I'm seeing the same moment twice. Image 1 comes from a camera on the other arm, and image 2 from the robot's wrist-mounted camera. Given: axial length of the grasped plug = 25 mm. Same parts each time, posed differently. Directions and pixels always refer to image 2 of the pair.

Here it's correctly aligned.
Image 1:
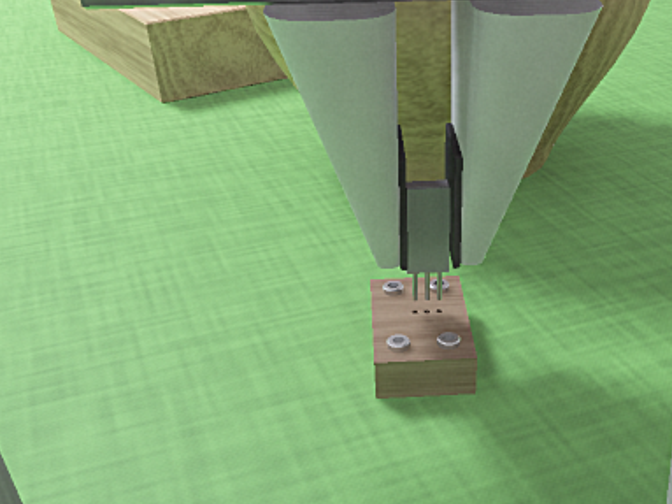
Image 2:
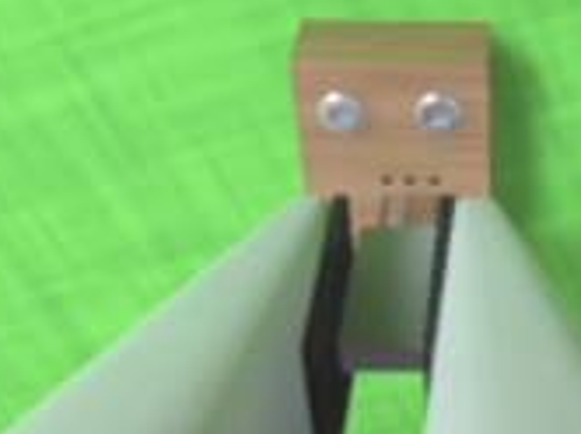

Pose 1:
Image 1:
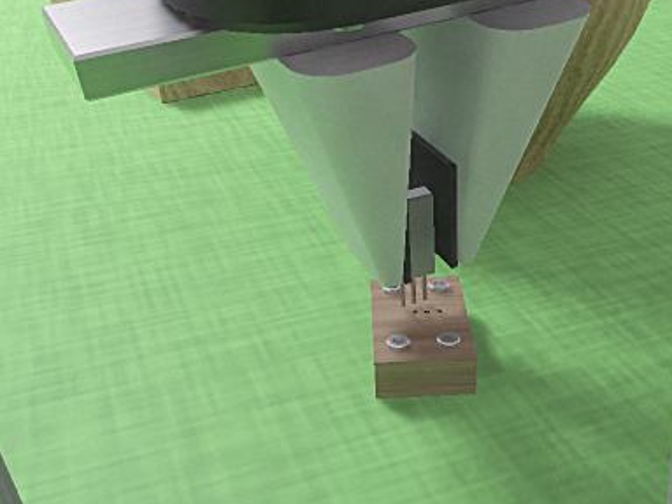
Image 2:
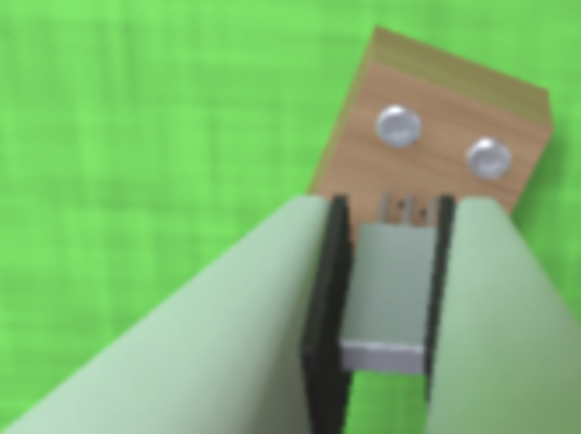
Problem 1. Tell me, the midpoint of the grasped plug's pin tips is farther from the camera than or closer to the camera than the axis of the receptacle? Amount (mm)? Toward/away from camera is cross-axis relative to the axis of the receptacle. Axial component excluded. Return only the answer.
Closer, 3 mm
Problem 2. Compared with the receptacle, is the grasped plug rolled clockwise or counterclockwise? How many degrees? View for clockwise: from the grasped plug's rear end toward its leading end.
Counterclockwise, 19°
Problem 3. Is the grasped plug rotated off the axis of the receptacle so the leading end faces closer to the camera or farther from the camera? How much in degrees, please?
Closer, 4°
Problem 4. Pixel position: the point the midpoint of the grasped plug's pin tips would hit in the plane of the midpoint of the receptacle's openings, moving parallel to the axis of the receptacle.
x=410, y=191
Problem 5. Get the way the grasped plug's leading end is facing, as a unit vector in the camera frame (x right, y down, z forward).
[0.02, -0.62, 0.79]
